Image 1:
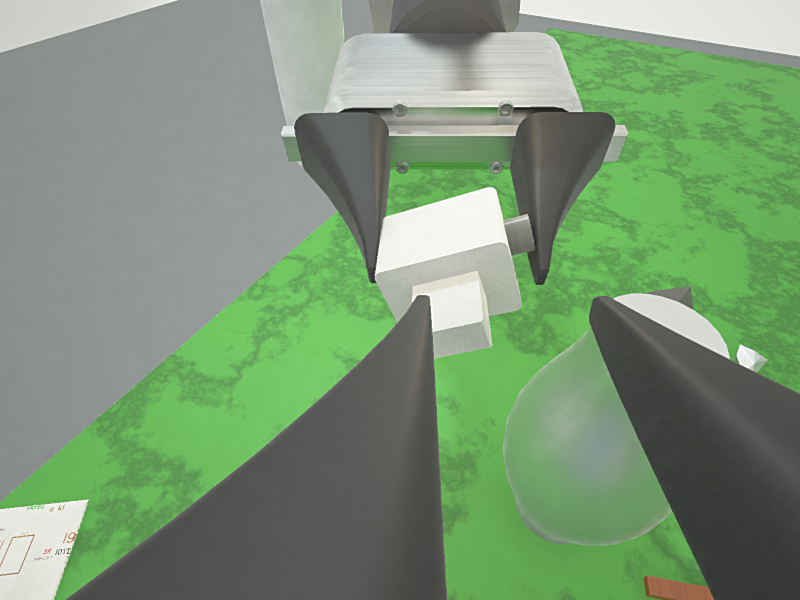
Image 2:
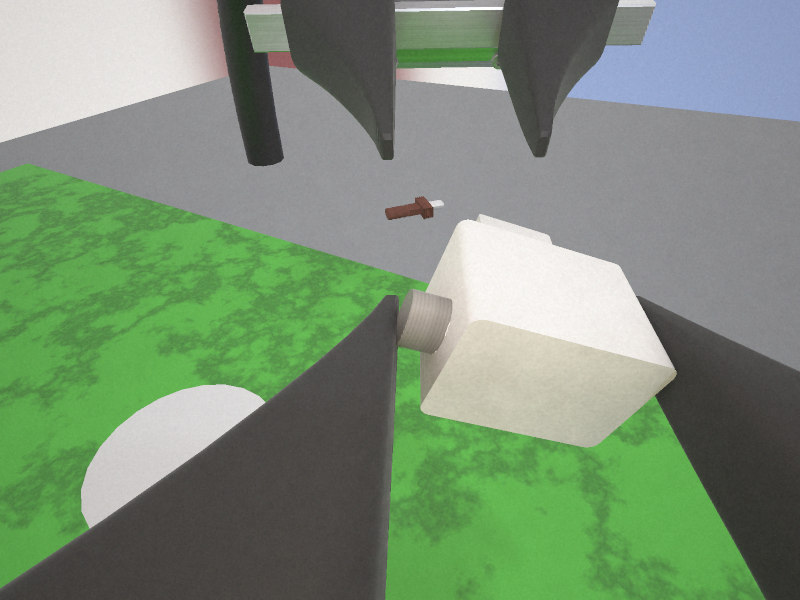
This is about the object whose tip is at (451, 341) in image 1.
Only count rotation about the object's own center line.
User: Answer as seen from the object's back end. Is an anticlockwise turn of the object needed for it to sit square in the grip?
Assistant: yes

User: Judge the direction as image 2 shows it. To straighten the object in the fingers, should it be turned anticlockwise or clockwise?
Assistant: anticlockwise

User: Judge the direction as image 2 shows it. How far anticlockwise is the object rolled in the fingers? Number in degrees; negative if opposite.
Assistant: -19

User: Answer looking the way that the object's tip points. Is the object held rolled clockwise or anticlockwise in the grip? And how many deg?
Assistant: clockwise, 19°
